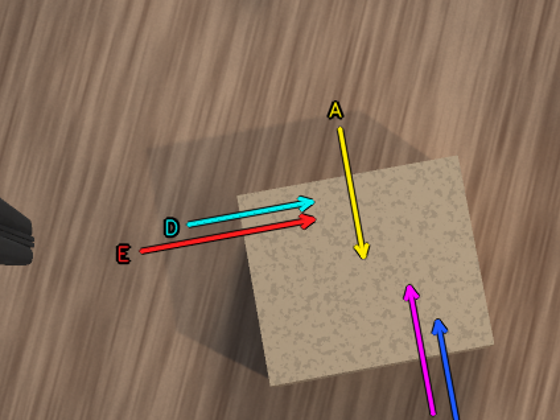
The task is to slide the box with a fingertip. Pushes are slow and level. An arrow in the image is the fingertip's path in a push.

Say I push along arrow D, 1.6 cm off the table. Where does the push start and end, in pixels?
From (189, 224) to (311, 202)

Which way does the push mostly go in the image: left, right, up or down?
right

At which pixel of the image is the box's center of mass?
(367, 274)

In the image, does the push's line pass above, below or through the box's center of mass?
Above it

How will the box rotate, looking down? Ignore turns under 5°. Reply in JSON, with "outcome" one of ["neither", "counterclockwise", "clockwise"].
{"outcome": "clockwise"}
